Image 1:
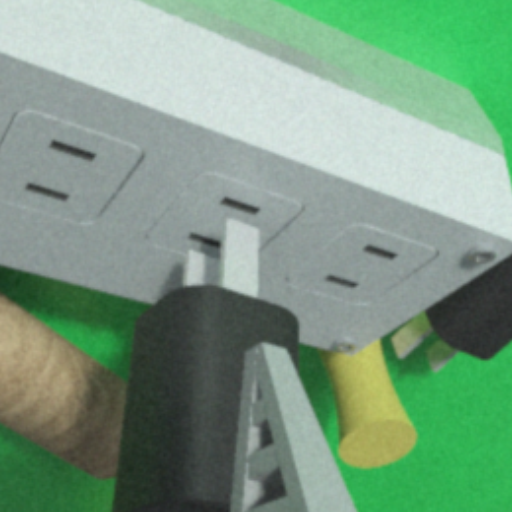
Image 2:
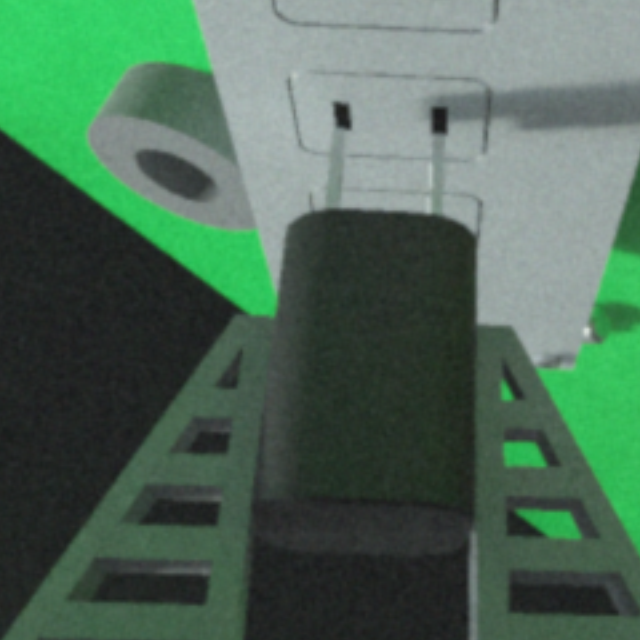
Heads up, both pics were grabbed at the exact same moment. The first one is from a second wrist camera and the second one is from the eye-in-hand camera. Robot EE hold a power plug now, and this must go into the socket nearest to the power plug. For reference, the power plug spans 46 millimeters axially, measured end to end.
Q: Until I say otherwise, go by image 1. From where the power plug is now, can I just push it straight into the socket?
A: Not yet. Twist the power plug 4 deg counterclockwise, as seen from its rear end. Then guide it straight in.
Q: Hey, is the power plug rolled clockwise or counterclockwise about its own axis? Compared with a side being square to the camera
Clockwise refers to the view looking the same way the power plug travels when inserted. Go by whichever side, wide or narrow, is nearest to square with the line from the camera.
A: clockwise
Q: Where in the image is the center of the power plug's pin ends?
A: x=221, y=239
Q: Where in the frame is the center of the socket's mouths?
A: x=222, y=223
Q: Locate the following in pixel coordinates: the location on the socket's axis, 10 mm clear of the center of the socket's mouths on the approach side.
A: x=220, y=273
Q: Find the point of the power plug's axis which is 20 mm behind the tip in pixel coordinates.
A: x=215, y=348
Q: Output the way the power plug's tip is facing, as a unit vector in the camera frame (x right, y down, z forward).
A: [0.01, -0.79, 0.61]
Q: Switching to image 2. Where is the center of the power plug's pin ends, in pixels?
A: x=388, y=141
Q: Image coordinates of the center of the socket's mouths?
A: x=390, y=118
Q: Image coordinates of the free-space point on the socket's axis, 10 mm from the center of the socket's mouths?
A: x=384, y=186
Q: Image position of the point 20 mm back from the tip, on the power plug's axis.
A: x=378, y=288
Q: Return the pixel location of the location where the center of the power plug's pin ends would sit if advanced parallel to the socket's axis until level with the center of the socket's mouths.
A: x=390, y=119
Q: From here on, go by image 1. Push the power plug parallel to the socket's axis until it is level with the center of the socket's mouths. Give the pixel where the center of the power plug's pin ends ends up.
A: x=222, y=223
